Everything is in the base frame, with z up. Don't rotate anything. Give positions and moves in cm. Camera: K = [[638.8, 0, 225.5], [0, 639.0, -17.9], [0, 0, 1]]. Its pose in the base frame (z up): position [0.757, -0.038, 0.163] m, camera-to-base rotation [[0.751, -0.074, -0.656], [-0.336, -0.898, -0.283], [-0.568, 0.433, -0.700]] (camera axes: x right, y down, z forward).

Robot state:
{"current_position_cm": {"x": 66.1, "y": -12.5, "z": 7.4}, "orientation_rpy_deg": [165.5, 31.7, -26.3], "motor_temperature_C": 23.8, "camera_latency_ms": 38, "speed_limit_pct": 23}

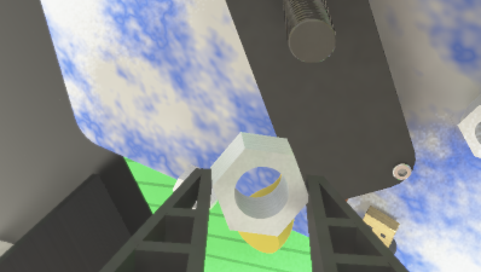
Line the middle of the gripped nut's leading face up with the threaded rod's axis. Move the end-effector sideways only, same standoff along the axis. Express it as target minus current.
{"x": 1.8, "y": 2.3, "z": -1.3}
